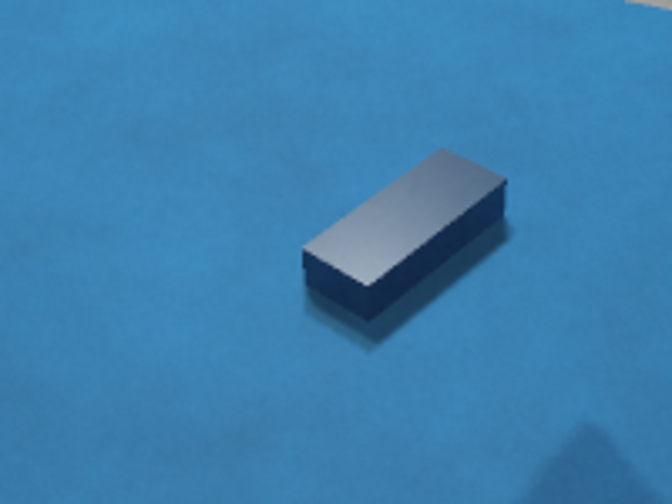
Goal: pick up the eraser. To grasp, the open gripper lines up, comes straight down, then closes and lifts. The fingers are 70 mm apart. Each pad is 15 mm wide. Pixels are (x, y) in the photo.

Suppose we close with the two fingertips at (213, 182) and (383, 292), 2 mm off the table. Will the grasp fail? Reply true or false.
true
